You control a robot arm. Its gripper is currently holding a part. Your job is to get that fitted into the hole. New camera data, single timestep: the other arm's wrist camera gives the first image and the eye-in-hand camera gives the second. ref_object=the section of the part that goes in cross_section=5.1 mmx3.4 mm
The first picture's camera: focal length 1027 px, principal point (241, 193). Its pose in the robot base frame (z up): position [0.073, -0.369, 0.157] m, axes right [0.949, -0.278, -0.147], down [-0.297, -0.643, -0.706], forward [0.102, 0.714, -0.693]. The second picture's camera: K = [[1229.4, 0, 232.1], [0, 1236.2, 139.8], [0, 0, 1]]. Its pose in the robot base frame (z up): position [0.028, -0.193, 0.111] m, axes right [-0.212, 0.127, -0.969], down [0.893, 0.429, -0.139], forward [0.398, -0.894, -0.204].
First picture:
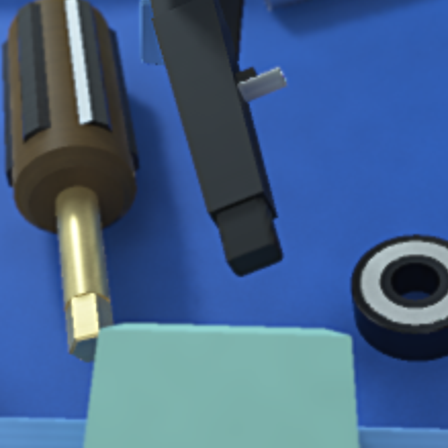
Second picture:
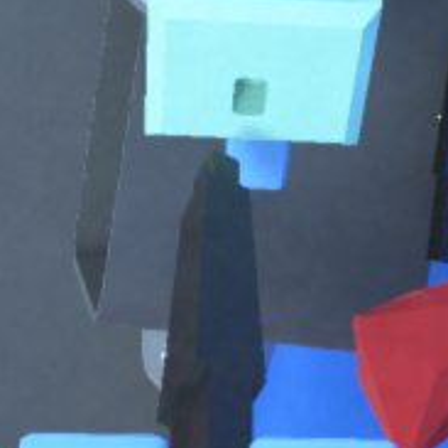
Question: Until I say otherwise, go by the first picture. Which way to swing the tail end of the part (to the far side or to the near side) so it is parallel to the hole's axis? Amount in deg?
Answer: 1° to the far side

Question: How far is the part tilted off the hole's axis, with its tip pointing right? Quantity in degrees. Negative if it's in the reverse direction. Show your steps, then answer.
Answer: Tip at (255, 260)
30 mm back along its center line: (198, 51)
If it were straight, that would be at (257, 52)
The difference has a component of 58.1 px left
At about 8.89 px/mm, that's 58.1 / 8.89 = 6.5 mm
Its tail end leans asin(6.5 / 30) = 13° that way, so its tip points right
Final answer: 13

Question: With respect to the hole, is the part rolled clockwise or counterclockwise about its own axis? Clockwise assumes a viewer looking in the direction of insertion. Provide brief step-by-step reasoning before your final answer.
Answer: Across its tip, its midline runs from (230, 270) to (280, 250)
Matched to the hole, that would run from (229, 264) to (282, 256)
So it's rolled about 22° clockwise
Final answer: clockwise

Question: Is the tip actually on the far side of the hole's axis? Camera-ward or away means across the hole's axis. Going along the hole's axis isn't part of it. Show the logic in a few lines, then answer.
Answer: The first picture: tip at (255, 260), hole at (246, 388)
The second picture: tip at (216, 172), hole at (249, 97)
Let g be the gap along the axis, d the offset away from the first picture's camera, and s the offset to the right in the first picture
s ≈ 0.7 mm
In the first picture it looks 11.8 mm out along the axis: 0.86 g - 0.52 d = 11.8
In the second picture it looks -3.6 mm across the axis (right is positive): 0.99 d - 0.12 s = -3.6
Solving: g = 11.6 mm, d = -3.6 mm
Final answer: no

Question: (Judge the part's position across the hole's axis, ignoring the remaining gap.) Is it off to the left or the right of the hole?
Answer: right

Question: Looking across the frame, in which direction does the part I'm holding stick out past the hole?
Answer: To the right.
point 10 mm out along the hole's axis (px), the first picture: (248, 296)
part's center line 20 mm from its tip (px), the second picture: (213, 288)
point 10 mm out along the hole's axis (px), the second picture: (250, 159)
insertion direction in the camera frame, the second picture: [0.00, -0.67, 0.74]
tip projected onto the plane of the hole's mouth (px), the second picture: (217, 99)
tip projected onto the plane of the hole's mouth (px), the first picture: (255, 366)

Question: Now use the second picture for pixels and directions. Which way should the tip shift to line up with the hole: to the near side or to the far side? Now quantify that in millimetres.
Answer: 0.3 mm to the near side

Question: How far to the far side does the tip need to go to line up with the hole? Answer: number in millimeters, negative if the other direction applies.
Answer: -0.3
